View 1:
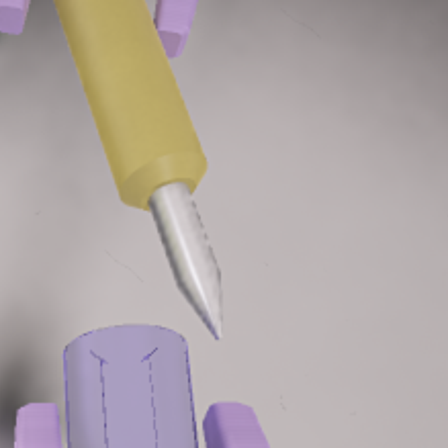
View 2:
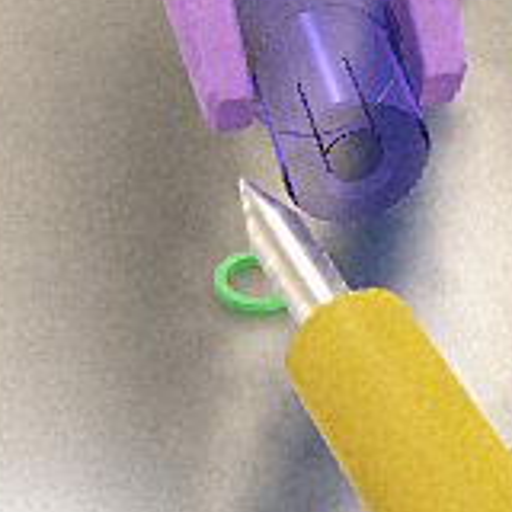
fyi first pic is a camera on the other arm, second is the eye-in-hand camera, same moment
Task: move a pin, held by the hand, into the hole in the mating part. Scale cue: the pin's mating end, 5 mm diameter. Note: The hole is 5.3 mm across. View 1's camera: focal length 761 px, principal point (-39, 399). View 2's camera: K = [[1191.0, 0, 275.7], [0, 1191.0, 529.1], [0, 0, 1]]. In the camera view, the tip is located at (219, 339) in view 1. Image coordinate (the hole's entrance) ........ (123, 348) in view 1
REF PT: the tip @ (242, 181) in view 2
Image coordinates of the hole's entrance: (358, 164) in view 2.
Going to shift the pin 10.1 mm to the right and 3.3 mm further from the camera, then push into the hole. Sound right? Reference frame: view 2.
No. Tilt the pin's tail end 11.6° to the left and 3.6° nearer to the camera, pivoting on its tip. Then make that move, and slide it straight in.
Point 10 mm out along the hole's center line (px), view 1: (117, 267)
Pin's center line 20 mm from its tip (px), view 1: (165, 189)
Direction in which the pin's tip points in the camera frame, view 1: [0.21, 0.92, -0.32]
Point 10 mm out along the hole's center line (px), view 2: (386, 239)
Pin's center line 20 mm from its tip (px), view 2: (340, 333)
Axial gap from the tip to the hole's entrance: 0.8 mm
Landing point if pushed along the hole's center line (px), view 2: (240, 176)
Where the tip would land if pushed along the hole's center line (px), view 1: (220, 346)
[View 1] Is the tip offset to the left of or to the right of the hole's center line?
Right
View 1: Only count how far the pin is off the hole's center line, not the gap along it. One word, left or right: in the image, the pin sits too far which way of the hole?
right
